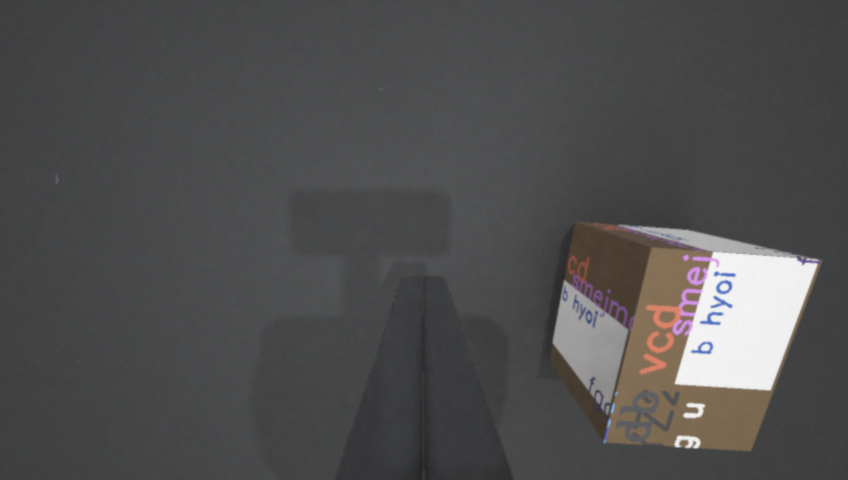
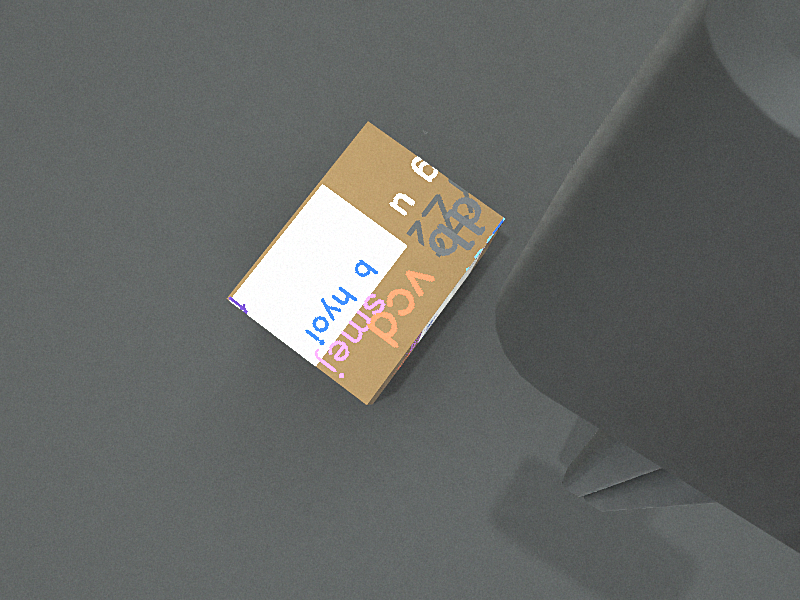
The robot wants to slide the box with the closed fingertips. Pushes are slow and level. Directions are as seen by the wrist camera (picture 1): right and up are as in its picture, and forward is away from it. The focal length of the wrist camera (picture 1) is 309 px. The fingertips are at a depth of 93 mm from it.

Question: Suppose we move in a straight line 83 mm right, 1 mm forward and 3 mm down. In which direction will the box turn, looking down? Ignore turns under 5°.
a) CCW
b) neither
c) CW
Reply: c

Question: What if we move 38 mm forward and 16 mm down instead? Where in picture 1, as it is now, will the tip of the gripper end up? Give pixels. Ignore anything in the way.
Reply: (423, 307)

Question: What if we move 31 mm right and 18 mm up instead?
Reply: (524, 224)

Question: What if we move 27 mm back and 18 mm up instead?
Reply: (422, 213)

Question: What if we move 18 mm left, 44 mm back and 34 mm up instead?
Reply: (308, 103)

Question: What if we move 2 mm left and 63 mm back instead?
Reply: (398, 375)

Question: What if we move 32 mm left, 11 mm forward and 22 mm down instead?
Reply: (328, 342)

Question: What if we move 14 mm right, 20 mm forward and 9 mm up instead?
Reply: (462, 250)
